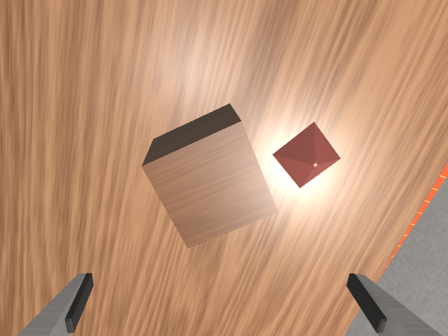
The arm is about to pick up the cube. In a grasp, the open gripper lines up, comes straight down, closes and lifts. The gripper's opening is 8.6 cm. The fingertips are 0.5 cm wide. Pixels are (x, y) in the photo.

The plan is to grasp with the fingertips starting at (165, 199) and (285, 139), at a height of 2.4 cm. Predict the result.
It's held firmly, and lifts cleanly.
